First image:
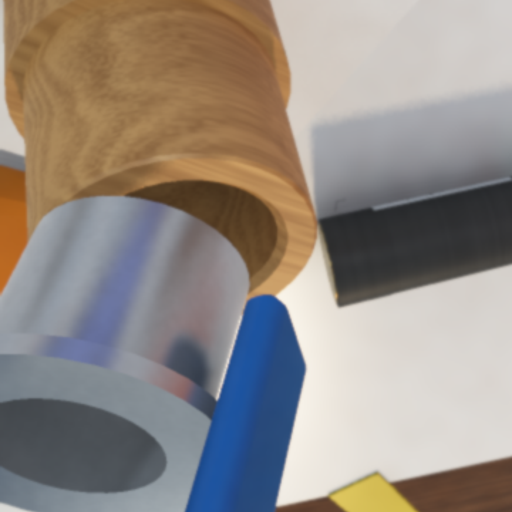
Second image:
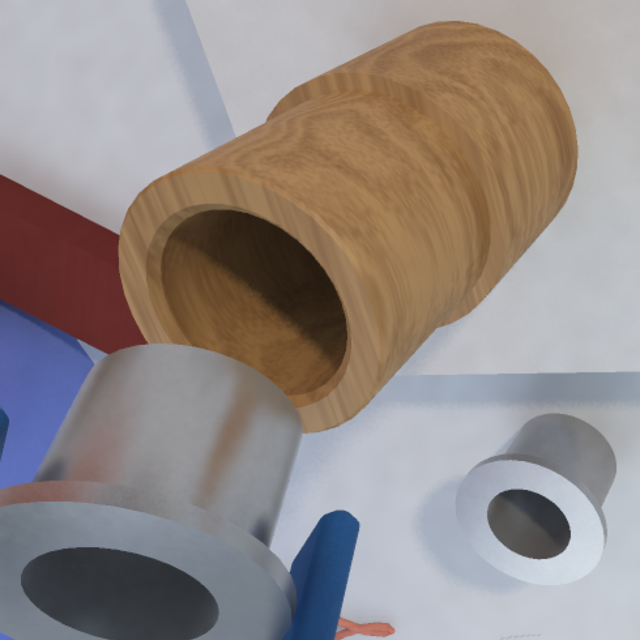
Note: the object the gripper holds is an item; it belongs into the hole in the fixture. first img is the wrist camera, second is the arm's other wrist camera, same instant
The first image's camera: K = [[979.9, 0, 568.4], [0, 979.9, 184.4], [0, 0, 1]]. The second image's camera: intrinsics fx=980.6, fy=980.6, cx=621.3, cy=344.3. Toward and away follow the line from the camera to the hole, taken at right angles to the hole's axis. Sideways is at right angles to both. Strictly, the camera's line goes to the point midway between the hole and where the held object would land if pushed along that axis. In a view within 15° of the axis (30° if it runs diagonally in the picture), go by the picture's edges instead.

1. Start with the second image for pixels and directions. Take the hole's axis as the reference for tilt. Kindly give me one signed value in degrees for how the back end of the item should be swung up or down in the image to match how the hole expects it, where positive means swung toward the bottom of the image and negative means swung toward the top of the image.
-21.4°
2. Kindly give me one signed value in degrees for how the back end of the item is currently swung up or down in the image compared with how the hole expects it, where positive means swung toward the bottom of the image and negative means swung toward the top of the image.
+21.4°
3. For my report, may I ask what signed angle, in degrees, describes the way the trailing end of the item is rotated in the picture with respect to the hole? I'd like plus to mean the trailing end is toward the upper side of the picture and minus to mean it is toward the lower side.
-21.4°
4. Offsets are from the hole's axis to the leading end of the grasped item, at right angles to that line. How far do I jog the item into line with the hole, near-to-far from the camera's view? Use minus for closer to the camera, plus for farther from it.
-7.5 mm
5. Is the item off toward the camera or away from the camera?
away from the camera
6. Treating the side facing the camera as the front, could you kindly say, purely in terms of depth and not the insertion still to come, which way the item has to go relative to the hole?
Toward the front
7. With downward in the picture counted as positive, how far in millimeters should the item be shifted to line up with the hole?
-5.0 mm
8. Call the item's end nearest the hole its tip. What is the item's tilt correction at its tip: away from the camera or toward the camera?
The tip needs 2.6° toward the camera.
